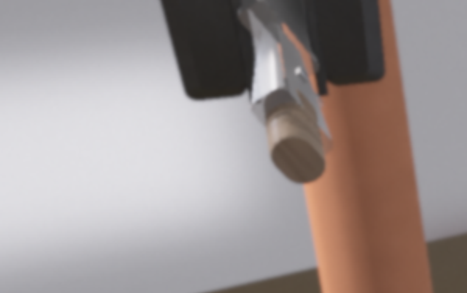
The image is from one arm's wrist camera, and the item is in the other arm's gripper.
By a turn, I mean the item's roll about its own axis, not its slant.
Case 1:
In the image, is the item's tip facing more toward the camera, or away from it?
toward

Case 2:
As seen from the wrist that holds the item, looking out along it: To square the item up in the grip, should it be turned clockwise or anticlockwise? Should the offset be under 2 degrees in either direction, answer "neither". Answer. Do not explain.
anticlockwise

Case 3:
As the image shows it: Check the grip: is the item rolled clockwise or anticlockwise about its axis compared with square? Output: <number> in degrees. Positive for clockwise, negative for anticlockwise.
-29

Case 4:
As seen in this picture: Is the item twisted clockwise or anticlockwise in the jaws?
anticlockwise
